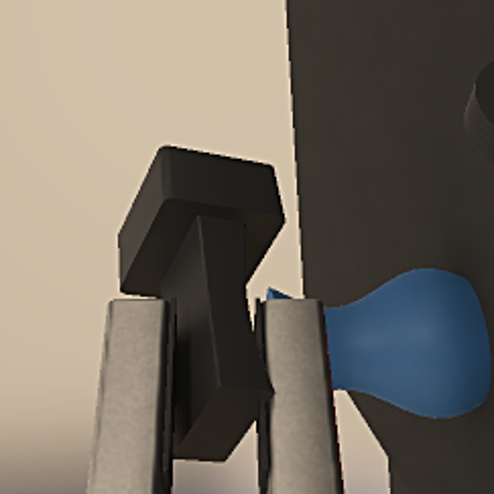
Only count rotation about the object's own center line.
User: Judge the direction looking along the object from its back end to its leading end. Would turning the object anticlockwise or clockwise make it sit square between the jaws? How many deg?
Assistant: 21° anticlockwise
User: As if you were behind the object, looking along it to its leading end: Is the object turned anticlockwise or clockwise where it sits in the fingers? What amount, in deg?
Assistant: 21° clockwise
